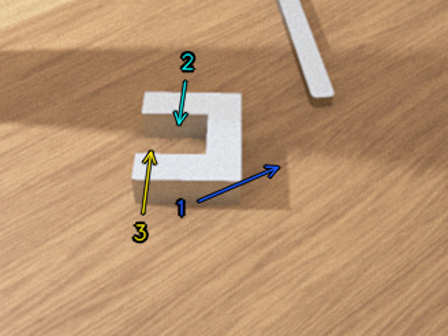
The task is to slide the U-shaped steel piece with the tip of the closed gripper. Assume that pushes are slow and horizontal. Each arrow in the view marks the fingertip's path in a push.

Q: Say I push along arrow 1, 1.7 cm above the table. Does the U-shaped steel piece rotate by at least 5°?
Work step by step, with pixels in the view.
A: The push goes from [198, 201] to [277, 167].
In the view, it goes mostly right.
The center of mass is at [197, 146]. Projected to the push's height, it's at [197, 139].
The push's line passes below the center of mass.
Pushing right, below the center of mass, turns it counterclockwise.
Answer: Yes.
